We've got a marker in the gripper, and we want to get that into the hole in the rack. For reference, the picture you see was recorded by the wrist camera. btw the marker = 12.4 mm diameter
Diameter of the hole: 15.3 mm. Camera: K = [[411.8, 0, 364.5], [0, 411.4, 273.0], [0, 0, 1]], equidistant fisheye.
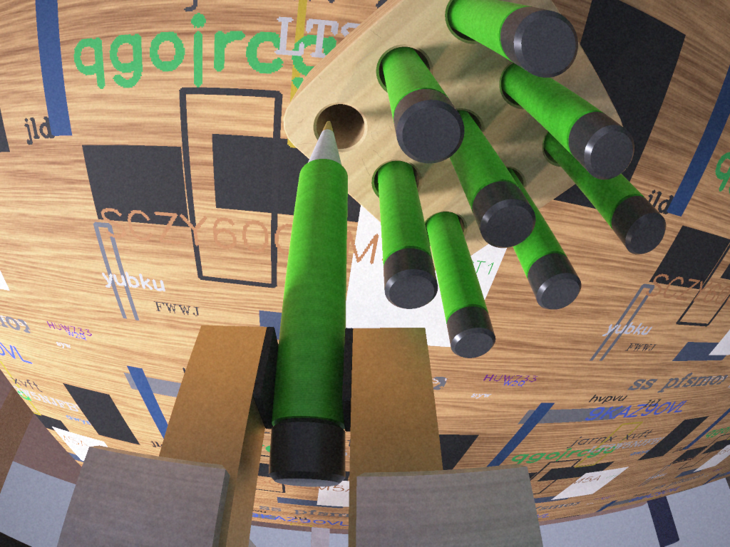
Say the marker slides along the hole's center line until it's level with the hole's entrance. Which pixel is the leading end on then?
x=329, y=118

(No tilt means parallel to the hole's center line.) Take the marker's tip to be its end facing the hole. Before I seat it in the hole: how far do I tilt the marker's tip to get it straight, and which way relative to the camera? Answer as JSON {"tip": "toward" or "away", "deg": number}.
{"tip": "away", "deg": 13}

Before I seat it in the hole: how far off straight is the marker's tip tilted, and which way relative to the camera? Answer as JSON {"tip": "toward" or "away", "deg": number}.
{"tip": "toward", "deg": 13}

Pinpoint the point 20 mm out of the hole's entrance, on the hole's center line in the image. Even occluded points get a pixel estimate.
x=336, y=152

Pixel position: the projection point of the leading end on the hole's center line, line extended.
x=339, y=131

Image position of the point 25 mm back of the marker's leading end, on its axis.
x=323, y=174

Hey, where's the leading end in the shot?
x=328, y=122

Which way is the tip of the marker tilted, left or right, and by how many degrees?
Left, 4 degrees

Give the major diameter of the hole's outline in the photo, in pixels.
49

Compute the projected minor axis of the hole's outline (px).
45

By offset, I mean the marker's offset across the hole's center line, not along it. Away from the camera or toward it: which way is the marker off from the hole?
toward

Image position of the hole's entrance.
x=340, y=127
